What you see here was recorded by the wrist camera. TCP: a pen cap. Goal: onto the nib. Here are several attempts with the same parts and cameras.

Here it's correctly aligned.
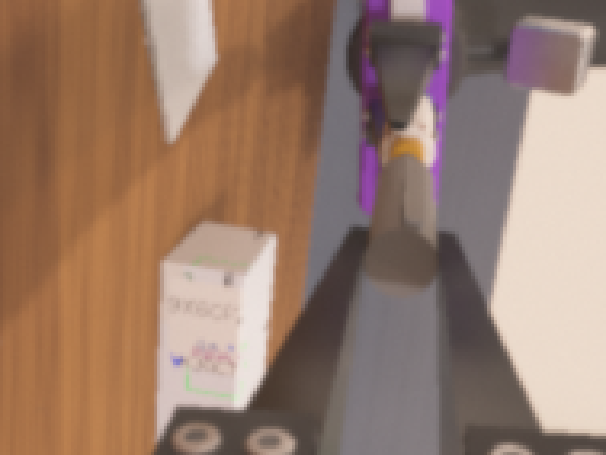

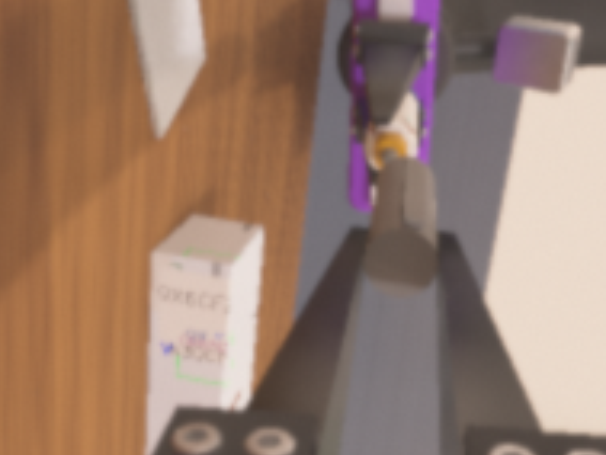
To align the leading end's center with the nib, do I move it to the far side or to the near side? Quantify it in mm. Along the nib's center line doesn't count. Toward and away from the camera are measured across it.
1 mm to the far side
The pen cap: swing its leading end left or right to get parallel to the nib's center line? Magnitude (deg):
0.0 deg
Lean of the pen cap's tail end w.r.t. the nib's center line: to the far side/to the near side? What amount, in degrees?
0.0 deg
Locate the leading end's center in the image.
[405, 183]
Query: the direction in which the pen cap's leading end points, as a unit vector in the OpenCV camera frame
[0.07, -0.37, 0.93]
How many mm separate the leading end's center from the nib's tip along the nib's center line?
Hard to tell at this size: about 18 to 44 mm. A closer look would settle it.

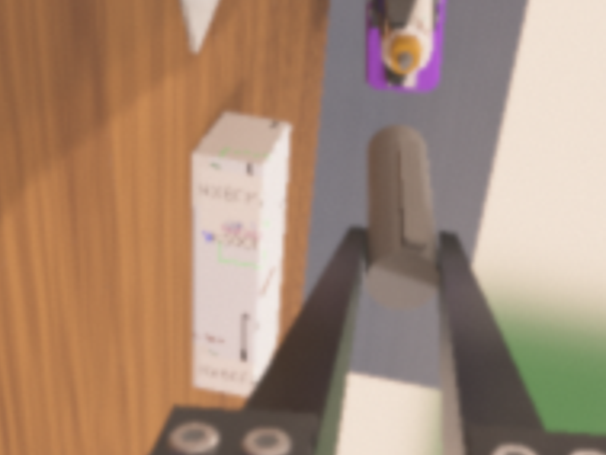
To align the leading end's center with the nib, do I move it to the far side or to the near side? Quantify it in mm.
2 mm to the near side
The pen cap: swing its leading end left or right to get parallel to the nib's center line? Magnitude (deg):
4.1 deg right
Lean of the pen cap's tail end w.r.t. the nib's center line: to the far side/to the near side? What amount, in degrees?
2.6 deg to the far side
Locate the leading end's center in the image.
[396, 150]
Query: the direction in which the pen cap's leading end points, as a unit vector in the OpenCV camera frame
[0.02, -0.59, 0.81]
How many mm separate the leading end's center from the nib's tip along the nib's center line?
Hard to tell at this size: about 52 to 81 mm. A closer look would settle it.

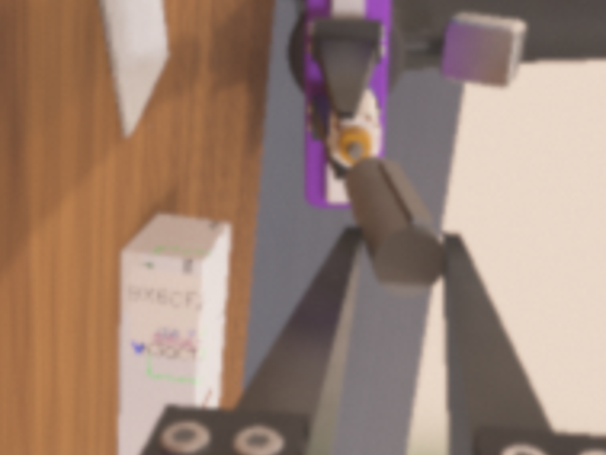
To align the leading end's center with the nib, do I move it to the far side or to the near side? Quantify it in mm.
0 mm
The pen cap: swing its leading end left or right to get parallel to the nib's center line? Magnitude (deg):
6.6 deg right
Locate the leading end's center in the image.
[372, 183]
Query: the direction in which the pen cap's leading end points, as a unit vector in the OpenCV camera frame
[-0.13, -0.36, 0.92]
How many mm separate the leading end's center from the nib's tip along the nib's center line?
Hard to tell at this size: about 23 to 49 mm. A closer look would settle it.

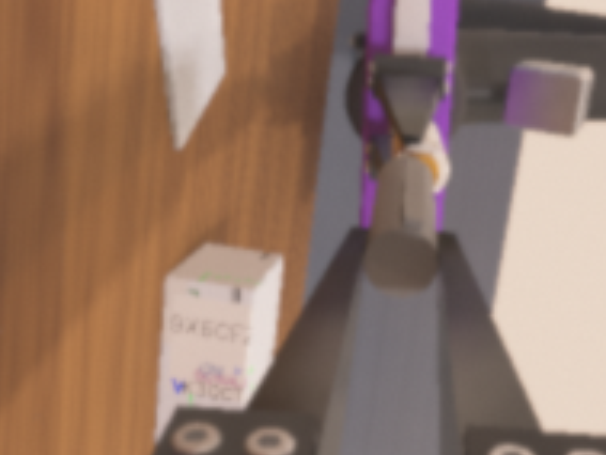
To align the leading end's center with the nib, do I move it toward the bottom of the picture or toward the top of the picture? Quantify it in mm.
1 mm down
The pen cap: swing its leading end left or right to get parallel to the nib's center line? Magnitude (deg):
1.4 deg left
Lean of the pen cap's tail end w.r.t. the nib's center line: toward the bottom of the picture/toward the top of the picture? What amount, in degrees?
5.4 deg down
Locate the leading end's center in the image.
[405, 183]
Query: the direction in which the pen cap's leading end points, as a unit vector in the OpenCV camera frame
[0.07, -0.37, 0.93]
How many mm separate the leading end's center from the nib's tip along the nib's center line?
Hard to tell from nearly end-on: about 0 to 25 mm. A look from the side would settle it.
